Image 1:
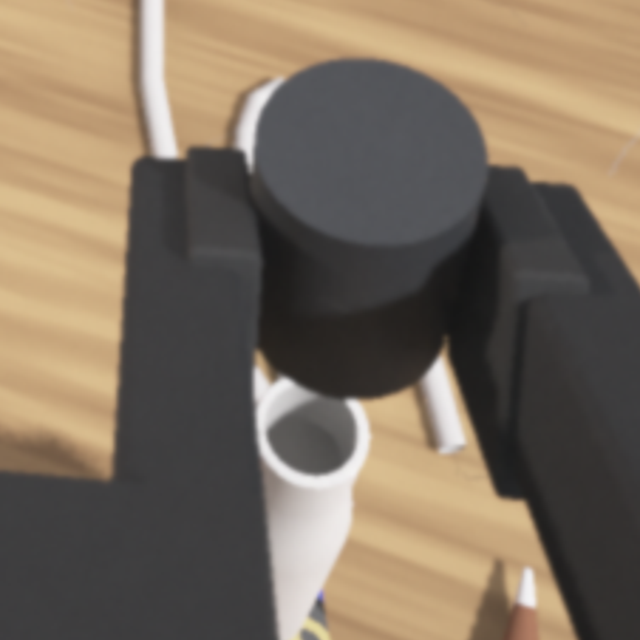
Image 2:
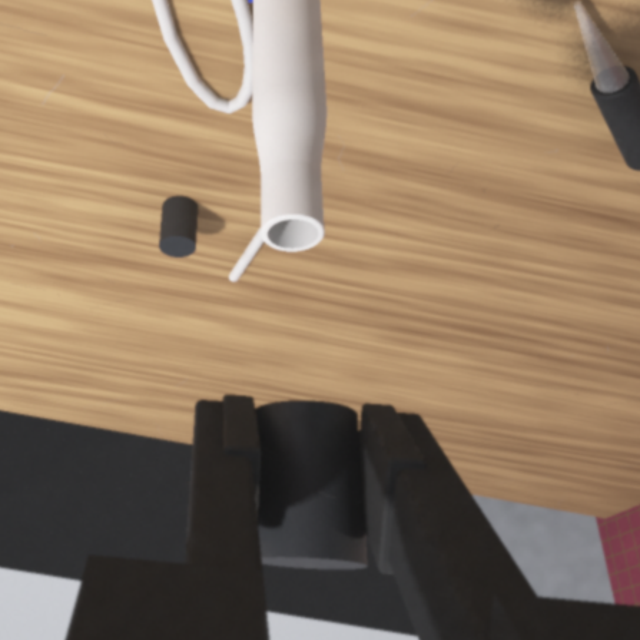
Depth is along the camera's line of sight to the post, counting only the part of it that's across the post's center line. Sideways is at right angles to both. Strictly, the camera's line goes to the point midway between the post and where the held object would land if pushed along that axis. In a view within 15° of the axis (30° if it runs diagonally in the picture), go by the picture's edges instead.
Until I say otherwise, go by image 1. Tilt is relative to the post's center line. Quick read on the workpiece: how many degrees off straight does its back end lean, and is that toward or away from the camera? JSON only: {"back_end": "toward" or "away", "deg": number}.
{"back_end": "away", "deg": 9}
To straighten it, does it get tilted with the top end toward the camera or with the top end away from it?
Top toward
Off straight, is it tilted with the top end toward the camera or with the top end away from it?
Top away
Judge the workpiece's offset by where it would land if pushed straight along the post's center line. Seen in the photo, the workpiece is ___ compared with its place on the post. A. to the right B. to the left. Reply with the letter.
B
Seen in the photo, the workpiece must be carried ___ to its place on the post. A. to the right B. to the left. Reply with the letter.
A
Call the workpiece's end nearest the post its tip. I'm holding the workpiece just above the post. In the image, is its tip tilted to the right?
Yes
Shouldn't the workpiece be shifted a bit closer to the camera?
No
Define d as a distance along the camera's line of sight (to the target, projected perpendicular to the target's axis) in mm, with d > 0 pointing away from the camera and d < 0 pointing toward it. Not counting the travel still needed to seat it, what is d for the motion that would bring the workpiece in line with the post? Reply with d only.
1.1
